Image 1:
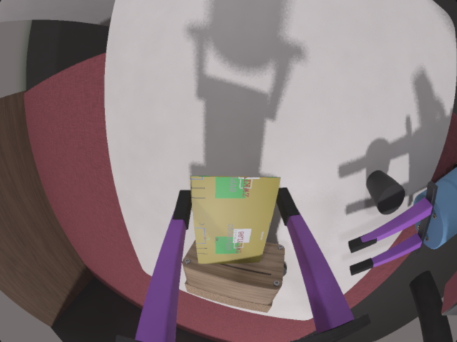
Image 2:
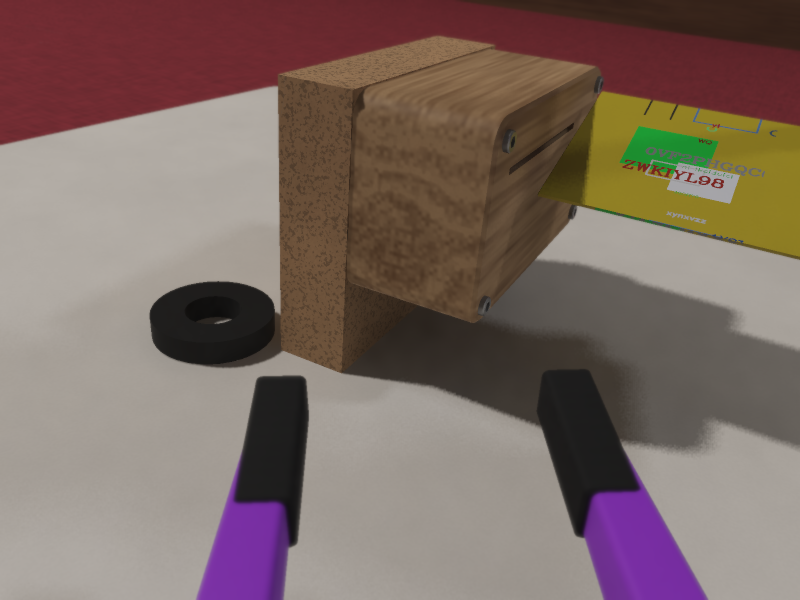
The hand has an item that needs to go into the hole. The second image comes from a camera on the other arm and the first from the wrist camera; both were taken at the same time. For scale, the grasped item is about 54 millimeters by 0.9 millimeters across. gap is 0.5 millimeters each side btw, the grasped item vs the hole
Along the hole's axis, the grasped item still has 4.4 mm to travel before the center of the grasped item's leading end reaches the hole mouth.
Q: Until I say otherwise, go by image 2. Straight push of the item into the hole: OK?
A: Not yet. Roll the item 18.8° clockwise, as seen from its tail end. Shift the item 3.1 mm toward the bottom of the picture and 10.0 mm to the near side. Then slide it straight in.
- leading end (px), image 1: [229, 263]
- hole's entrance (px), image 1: [240, 268]
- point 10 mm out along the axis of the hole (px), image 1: [241, 262]
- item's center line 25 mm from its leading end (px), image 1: [231, 245]
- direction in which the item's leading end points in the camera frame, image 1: [-0.04, 0.90, 0.43]
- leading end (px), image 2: [572, 139]
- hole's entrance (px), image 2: [545, 145]
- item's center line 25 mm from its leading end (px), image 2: [663, 158]
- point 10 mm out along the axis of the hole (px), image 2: [581, 153]
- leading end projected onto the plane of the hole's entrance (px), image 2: [556, 136]
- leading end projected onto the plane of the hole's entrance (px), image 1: [229, 266]
